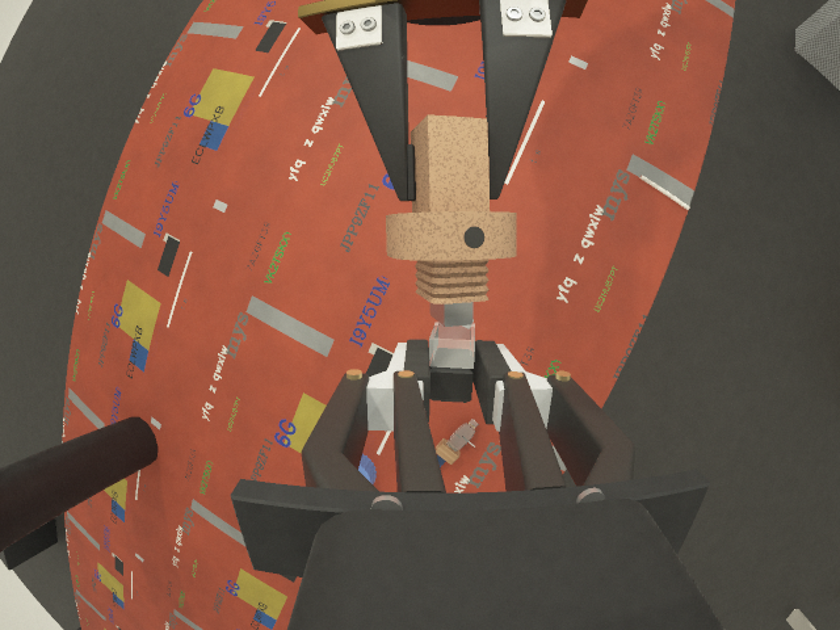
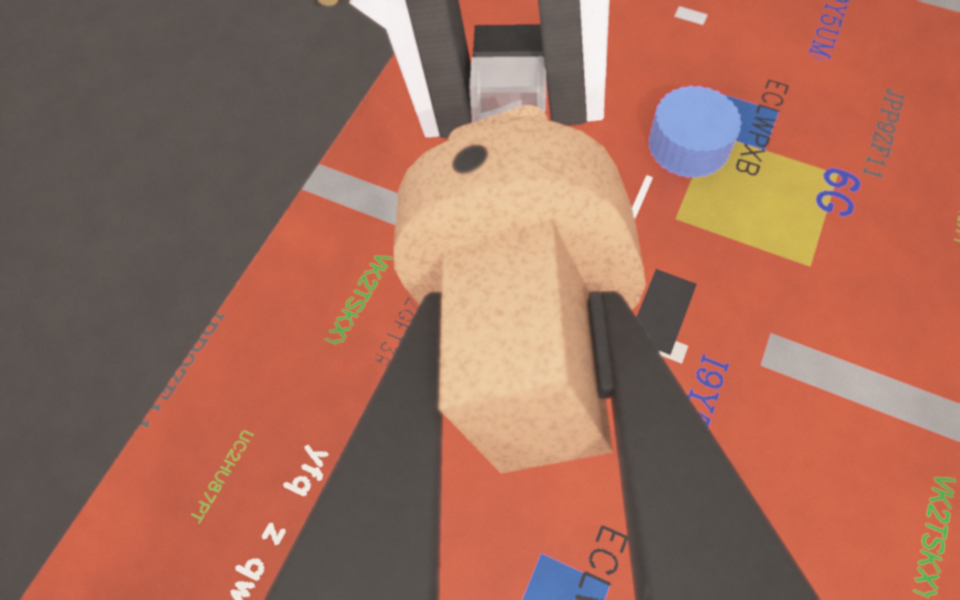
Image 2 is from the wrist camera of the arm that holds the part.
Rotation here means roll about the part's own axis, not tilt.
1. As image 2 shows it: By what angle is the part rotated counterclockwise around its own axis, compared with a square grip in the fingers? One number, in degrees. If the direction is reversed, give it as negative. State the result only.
+23
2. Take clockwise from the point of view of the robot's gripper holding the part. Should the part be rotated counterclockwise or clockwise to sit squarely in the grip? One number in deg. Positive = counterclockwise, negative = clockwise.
-23
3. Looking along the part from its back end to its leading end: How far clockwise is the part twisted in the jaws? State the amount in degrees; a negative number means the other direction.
-23
